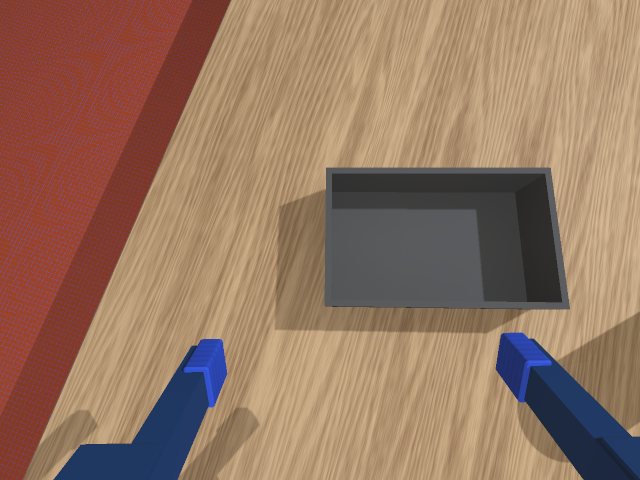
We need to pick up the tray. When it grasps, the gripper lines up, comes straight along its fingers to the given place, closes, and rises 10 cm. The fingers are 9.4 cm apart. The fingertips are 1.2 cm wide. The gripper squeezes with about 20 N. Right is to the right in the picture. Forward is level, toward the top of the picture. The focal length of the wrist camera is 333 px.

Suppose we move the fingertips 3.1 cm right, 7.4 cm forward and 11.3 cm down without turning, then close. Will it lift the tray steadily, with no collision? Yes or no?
Yes

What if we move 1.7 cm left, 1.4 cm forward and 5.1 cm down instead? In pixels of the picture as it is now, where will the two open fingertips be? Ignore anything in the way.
[224, 313] and [410, 309]

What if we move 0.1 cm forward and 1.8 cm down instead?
[239, 348] and [474, 344]

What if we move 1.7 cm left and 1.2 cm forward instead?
[180, 323] and [444, 317]

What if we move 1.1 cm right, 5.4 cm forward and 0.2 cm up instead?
[260, 206] and [512, 198]
